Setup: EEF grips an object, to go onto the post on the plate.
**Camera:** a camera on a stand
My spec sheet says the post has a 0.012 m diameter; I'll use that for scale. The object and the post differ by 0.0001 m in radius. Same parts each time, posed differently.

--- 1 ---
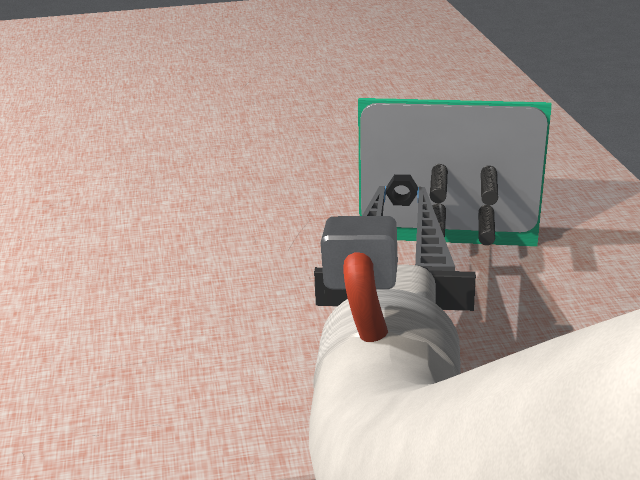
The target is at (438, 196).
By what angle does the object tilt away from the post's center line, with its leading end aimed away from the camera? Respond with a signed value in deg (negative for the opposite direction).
0
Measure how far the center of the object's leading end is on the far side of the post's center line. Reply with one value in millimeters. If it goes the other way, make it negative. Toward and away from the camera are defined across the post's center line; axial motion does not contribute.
-5
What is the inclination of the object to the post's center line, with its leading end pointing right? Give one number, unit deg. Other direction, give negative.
0
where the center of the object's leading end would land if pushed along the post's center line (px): (402, 186)

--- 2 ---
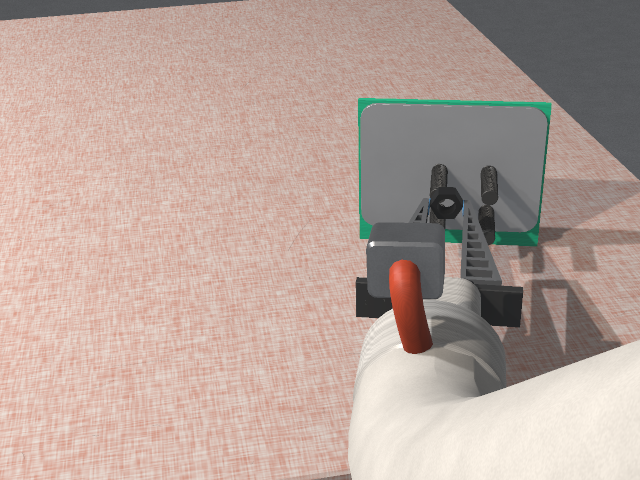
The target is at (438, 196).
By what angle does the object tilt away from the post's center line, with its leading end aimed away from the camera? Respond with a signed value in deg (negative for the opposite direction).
-3
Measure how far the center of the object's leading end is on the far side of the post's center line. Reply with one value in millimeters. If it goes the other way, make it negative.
-6
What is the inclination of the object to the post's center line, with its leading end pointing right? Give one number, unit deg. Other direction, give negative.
-2
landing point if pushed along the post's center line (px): (446, 189)

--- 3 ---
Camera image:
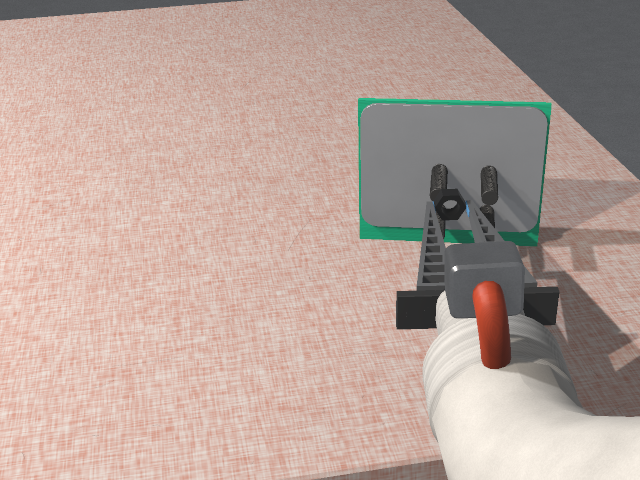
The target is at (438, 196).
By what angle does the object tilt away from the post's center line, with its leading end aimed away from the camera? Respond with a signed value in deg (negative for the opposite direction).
0
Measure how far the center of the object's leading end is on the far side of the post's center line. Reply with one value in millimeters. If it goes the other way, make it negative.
2
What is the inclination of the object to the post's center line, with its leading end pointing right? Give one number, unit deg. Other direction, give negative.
-8
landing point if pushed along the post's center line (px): (448, 199)

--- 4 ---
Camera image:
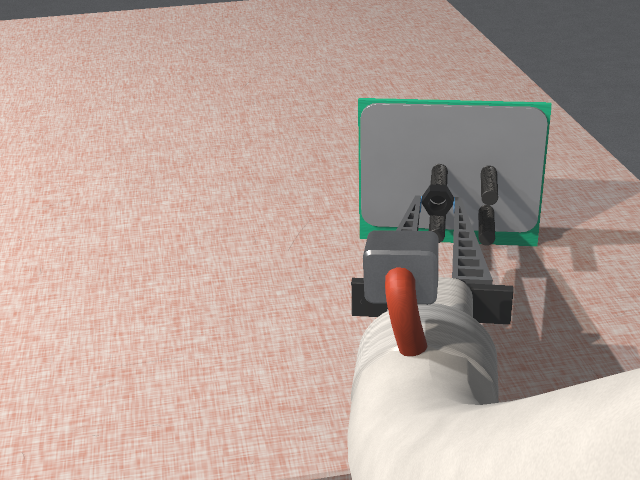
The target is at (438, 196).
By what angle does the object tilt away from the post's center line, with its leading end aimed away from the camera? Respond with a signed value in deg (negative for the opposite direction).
0
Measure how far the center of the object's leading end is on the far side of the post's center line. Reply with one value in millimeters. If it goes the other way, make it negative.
0
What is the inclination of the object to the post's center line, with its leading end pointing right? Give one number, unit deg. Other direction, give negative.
0
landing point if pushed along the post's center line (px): (438, 196)

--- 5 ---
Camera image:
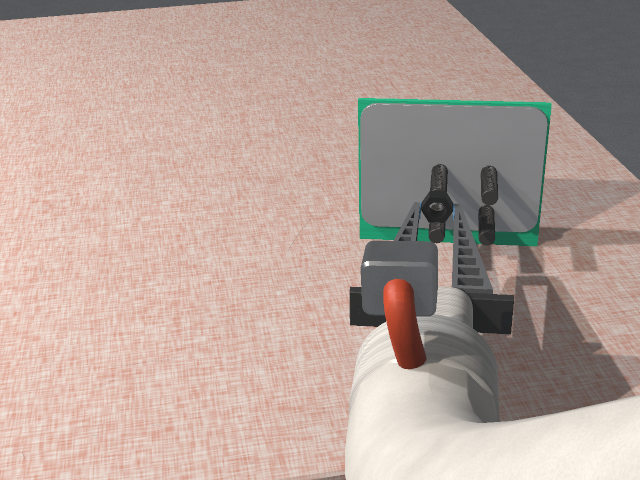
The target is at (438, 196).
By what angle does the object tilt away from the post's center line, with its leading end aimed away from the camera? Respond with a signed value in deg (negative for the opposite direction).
0
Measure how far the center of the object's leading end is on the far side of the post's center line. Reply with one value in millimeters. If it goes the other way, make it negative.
0
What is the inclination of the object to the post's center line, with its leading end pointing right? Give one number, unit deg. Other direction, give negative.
0
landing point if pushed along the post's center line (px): (438, 196)
